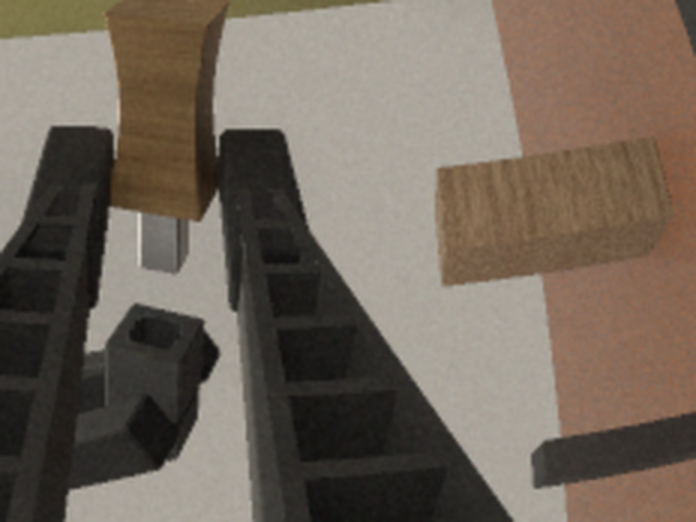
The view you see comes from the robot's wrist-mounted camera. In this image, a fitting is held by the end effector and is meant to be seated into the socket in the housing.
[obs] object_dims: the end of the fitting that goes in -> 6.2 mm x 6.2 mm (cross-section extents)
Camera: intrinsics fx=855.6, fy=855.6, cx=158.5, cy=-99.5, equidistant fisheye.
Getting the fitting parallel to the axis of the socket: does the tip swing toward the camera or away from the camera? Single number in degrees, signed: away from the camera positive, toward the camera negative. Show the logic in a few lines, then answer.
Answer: If it were straight, the fitting would be seen about 56° from end-on
It's seen about 57° from end-on
Its tail end leans 57 - 56 = 1° away from the camera, so its tip points toward the camera
=> 1
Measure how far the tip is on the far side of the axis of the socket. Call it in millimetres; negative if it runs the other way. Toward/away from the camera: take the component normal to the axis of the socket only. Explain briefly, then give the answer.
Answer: Tip at (164, 261), socket at (155, 331)
Gap along the axis ≈ 11.7 mm
Pushed straight in, it lands at (162, 320)
Its miss has a component of 10.6 px away from the camera
Scale that way ≈ 3.8 px/mm
Offset = 10.6 / 3.8 = 2.8 mm
=> 2.8
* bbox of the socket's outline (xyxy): [126, 313, 184, 349]
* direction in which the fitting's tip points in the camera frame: [-0.01, 0.99, 0.16]
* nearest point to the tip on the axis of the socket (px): (157, 271)
